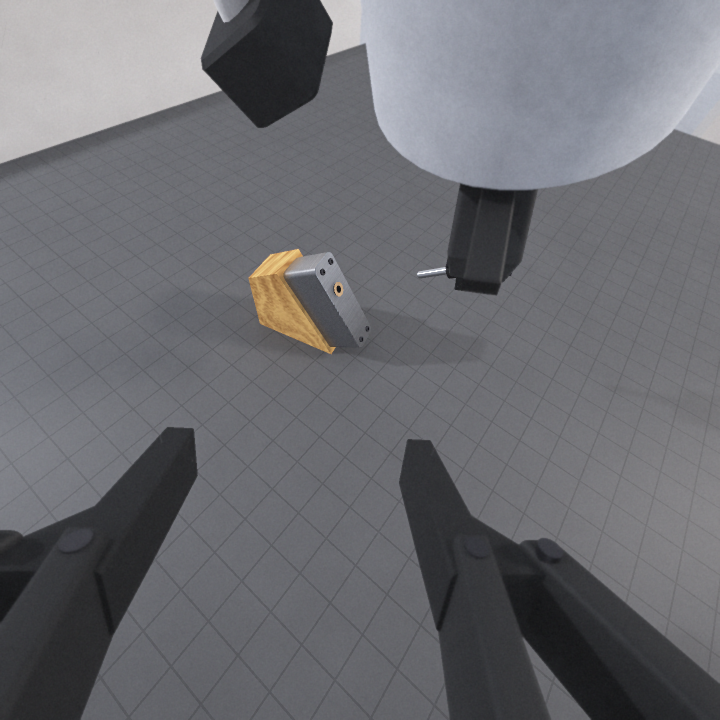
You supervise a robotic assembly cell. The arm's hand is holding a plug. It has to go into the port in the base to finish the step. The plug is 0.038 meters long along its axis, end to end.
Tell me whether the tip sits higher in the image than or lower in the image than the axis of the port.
higher

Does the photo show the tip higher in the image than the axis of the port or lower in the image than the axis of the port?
higher

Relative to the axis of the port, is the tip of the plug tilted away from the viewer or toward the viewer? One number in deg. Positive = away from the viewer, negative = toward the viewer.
3

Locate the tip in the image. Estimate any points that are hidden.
(418,275)

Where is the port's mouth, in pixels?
(338,289)

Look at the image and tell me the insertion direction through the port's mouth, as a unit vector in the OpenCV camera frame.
[-0.82, -0.04, 0.58]

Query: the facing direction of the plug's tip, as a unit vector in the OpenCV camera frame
[-0.78, -0.01, 0.63]

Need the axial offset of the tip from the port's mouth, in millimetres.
55.9

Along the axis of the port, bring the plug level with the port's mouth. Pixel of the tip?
(338,283)
